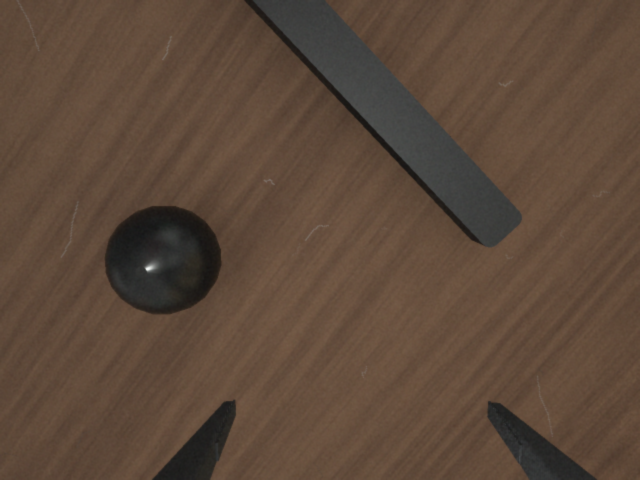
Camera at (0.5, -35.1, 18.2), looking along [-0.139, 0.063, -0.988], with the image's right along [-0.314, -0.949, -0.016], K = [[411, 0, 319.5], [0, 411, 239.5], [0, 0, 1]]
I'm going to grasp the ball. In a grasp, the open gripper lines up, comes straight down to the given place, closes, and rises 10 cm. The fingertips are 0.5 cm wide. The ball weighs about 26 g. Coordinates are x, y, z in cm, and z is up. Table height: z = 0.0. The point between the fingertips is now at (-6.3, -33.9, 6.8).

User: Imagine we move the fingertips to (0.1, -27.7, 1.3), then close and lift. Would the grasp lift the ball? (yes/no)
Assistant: yes

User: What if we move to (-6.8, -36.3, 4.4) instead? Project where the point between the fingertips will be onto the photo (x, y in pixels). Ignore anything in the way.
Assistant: (424, 362)

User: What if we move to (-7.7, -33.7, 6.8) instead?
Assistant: (369, 451)
